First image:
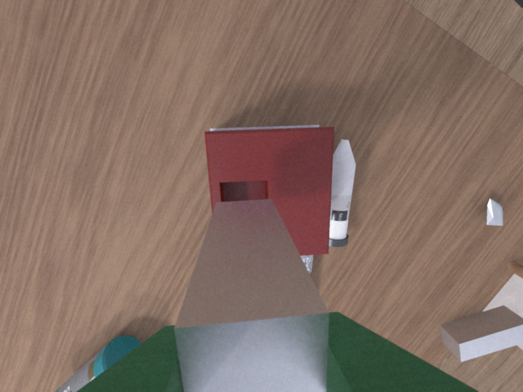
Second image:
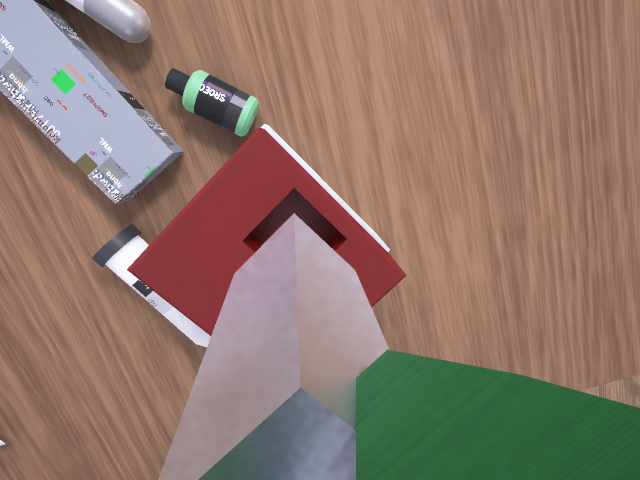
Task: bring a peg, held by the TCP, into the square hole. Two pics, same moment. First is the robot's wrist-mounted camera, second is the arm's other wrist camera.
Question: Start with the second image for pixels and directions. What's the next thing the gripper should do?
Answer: It's lined up and straight, so slide it straight in.
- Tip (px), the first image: (245, 226)
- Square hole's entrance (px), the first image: (244, 204)
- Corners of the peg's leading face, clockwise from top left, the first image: (216, 202), (271, 198), (273, 249), (220, 253)
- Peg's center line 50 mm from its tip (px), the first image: (249, 278)
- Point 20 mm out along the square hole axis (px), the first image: (244, 213)
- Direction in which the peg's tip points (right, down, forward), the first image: [-0.09, -0.25, 0.97]
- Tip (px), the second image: (295, 271)
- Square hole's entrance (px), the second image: (295, 240)
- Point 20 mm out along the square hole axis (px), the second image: (295, 253)
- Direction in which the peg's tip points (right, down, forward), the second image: [-0.07, -0.30, 0.95]
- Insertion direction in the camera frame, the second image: [-0.07, -0.27, 0.96]
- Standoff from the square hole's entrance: 40.7 mm
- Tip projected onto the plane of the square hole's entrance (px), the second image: (294, 240)
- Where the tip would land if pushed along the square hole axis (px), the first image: (245, 204)
